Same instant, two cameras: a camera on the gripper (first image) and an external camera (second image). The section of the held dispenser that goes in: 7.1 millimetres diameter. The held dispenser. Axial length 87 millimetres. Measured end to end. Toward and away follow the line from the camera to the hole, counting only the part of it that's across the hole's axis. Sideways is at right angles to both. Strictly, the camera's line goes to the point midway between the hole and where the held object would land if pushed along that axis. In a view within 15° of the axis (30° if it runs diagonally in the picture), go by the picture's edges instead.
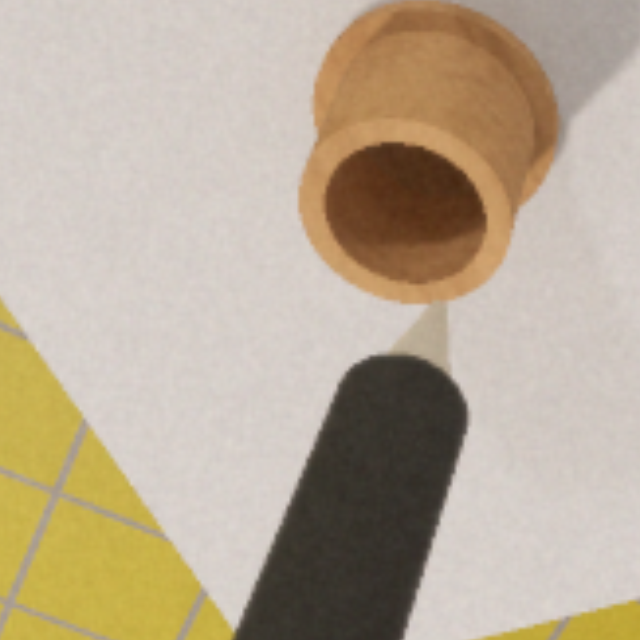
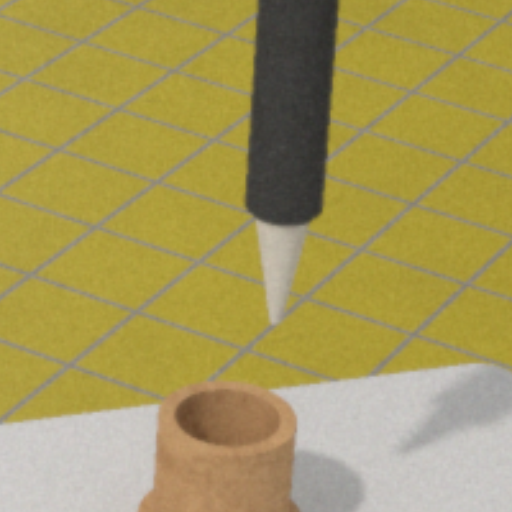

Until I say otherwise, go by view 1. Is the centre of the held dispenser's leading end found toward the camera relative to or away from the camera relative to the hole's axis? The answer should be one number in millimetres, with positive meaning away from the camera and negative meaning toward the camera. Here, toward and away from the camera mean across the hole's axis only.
-2.1
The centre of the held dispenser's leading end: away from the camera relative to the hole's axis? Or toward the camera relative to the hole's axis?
Toward
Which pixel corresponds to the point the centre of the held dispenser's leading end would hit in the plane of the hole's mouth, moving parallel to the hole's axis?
[466, 213]
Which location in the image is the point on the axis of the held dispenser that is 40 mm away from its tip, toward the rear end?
[332, 602]
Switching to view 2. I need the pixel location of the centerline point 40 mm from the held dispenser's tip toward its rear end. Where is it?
[296, 26]
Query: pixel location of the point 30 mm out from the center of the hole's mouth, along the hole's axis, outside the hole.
[242, 216]
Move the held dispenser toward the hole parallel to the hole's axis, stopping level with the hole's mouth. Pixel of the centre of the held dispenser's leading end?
[267, 418]
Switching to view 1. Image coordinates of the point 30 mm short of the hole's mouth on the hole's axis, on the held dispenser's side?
[337, 424]
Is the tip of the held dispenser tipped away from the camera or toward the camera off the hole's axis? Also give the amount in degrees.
Away, 4.9°
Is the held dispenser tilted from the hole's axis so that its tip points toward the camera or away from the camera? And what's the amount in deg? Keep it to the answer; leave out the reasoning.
Away, 4.9°
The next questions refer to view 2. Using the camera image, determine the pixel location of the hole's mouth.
[227, 417]
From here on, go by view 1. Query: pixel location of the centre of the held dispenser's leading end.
[439, 308]
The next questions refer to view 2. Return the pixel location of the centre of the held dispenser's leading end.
[275, 321]
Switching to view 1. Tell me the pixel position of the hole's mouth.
[405, 214]
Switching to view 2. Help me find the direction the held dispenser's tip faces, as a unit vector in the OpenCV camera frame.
[-0.10, 0.89, 0.45]
